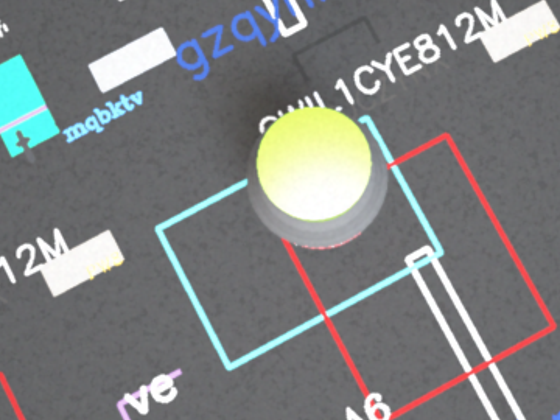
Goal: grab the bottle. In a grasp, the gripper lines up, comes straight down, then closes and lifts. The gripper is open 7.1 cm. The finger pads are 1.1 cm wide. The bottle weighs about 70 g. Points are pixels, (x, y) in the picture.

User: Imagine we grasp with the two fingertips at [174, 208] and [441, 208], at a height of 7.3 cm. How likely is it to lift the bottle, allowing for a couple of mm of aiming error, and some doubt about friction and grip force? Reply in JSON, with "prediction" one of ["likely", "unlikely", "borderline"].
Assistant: {"prediction": "borderline"}
